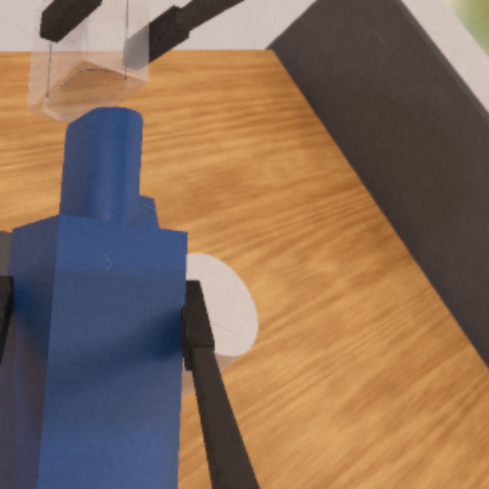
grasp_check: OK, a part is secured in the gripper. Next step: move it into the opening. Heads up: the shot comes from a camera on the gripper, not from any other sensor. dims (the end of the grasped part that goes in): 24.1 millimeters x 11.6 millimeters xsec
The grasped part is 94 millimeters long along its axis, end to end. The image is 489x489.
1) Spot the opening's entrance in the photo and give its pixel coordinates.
(84, 98)
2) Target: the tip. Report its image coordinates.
(103, 121)
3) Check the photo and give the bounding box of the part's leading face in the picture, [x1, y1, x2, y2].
[68, 106, 141, 134]
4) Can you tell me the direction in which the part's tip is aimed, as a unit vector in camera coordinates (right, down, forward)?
[0.07, -0.98, 0.21]
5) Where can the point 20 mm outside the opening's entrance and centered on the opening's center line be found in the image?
(81, 176)
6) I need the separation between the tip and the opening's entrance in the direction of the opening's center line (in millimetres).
10.3 mm
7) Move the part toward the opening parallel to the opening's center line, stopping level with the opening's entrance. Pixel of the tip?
(104, 80)
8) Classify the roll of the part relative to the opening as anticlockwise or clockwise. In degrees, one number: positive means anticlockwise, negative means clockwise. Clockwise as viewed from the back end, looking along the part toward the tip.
4
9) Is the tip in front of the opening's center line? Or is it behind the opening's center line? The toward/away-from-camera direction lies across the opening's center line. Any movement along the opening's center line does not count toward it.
in front
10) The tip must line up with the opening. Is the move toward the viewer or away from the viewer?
away
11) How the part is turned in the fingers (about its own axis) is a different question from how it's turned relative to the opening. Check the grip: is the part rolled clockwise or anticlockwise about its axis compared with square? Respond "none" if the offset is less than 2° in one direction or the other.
clockwise
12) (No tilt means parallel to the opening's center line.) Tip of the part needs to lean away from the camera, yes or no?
Yes
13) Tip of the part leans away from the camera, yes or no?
No
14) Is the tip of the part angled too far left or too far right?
Too far right
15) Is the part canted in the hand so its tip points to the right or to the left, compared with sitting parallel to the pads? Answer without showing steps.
right
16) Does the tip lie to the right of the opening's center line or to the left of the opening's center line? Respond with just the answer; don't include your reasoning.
right
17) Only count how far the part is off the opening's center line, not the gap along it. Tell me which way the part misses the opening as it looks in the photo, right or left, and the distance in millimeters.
Right, 4.5 millimeters
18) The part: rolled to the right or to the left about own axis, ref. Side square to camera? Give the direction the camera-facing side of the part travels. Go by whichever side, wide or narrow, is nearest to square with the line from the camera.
right
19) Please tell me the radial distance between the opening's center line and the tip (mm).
9.8 mm
